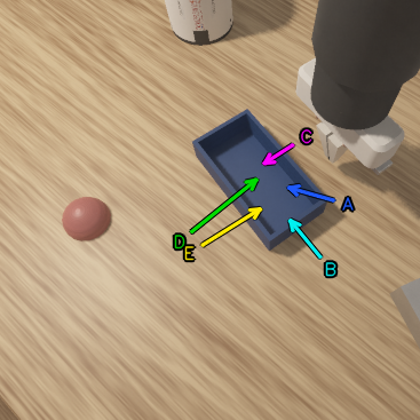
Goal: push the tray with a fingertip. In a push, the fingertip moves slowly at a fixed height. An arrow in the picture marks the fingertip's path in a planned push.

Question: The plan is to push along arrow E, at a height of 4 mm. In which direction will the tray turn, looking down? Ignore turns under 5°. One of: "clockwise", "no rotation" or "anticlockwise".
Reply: anticlockwise
